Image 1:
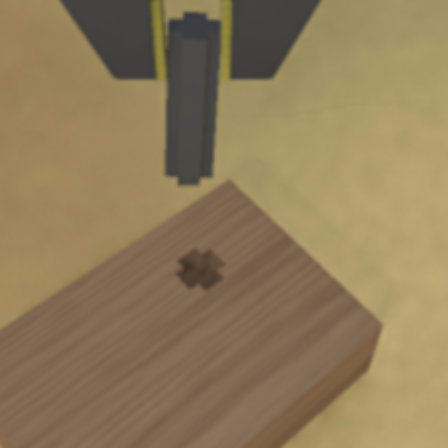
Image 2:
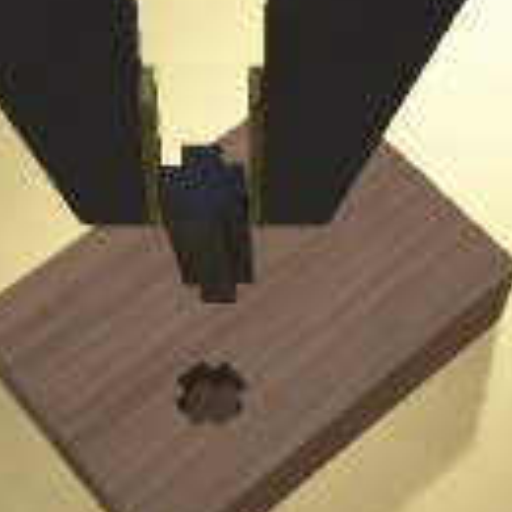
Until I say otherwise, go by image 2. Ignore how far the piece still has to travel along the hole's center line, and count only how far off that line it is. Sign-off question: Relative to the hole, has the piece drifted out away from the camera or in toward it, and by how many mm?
Out away from the camera, 1.9 mm

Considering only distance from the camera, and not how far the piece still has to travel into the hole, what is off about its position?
It is too far from the camera

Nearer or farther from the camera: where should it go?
nearer

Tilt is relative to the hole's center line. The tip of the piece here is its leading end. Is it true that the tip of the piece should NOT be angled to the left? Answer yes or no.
no

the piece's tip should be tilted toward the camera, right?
yes

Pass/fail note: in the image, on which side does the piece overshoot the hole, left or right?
Right

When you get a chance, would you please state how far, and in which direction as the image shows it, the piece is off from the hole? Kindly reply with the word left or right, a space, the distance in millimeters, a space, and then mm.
right 2.6 mm

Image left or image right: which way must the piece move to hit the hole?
Image left
